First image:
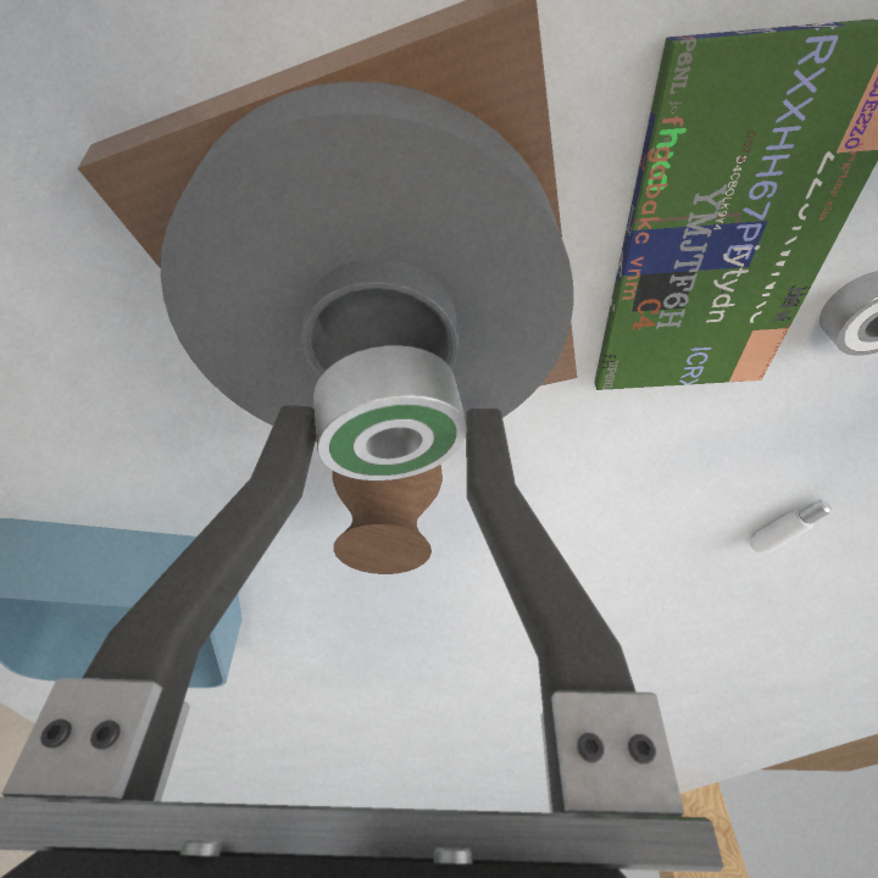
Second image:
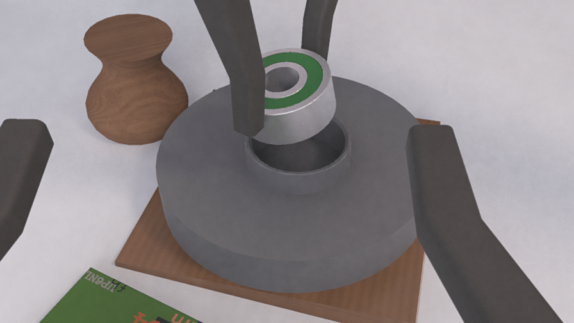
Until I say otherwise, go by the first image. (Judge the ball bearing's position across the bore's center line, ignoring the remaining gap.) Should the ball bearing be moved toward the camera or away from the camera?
toward the camera

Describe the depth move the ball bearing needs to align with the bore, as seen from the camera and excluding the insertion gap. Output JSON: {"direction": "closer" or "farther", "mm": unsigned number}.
{"direction": "closer", "mm": 3.5}

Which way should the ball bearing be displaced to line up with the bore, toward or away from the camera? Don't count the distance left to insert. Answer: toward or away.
toward

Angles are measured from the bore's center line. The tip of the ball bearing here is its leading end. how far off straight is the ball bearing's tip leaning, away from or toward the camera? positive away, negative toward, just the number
-5°

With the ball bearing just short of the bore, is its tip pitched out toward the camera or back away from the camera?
Out toward the camera

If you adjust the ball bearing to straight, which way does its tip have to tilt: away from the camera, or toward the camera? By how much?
Away from the camera, 5 degrees

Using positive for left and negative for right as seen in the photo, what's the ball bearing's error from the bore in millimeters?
-2.2 mm

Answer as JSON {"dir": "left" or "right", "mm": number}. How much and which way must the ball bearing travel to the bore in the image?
{"dir": "left", "mm": 2.2}

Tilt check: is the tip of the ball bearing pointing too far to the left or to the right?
left

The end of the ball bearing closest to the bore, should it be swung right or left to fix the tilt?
It should be swung right.

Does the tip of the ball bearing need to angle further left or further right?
Further right
